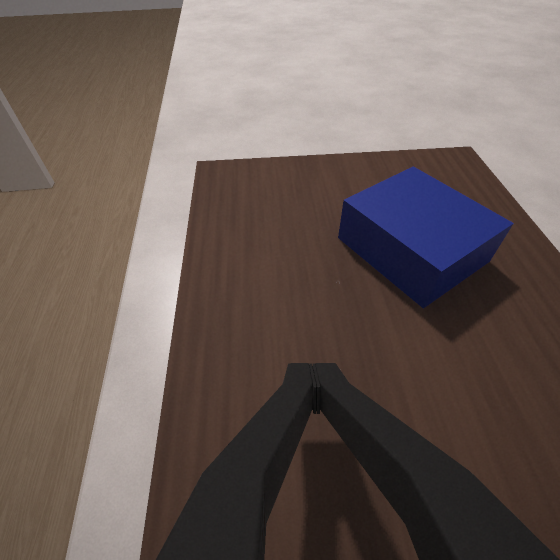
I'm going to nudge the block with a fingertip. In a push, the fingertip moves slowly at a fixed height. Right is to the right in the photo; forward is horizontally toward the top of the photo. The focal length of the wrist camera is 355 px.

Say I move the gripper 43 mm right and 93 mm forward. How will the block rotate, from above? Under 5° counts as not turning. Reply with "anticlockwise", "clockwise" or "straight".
clockwise
